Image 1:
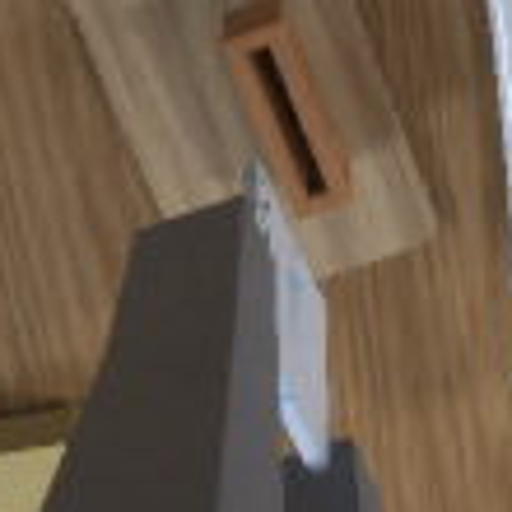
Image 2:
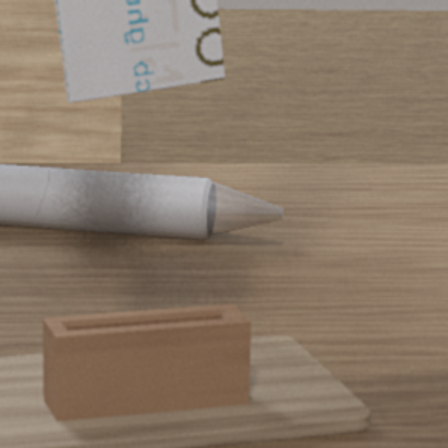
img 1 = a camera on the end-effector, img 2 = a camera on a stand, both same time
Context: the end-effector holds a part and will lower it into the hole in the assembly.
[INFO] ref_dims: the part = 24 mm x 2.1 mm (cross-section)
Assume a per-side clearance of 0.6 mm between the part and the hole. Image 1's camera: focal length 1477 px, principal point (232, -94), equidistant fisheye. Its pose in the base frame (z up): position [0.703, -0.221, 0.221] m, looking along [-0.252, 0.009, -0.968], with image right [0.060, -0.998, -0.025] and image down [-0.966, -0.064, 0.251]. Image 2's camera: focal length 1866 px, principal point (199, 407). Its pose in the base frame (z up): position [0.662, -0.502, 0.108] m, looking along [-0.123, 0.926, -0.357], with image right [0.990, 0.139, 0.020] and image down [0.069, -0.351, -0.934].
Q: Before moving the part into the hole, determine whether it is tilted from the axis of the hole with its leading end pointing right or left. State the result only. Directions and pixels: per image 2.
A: right
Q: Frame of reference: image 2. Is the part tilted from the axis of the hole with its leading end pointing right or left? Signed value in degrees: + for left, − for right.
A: -7
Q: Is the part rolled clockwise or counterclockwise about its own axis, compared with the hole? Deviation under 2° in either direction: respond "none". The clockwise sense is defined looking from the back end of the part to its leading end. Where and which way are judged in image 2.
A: none
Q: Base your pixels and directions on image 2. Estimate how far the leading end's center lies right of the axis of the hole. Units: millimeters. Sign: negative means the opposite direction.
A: 0
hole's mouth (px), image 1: (289, 124)
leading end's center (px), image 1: (285, 236)
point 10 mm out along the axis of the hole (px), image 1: (289, 151)
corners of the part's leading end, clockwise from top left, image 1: (243, 164), (258, 159), (325, 304), (310, 308)
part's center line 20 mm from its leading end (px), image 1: (283, 333)
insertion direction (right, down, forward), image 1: [0.03, -0.25, 0.97]
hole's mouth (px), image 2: (147, 319)
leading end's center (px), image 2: (146, 90)
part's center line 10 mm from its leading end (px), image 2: (139, 23)
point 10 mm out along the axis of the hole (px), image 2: (147, 258)
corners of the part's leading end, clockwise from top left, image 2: (67, 101), (220, 77), (224, 79), (70, 103)
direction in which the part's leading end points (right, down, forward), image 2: [0.10, 0.94, 0.33]
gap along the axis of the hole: 36 mm
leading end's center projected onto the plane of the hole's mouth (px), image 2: (144, 318)
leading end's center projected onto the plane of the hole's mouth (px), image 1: (283, 127)
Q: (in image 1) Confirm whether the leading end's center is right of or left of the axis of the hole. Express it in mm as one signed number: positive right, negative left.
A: -1
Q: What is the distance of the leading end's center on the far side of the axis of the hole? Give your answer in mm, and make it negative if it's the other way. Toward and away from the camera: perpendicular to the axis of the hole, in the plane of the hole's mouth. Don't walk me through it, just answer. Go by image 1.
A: 0
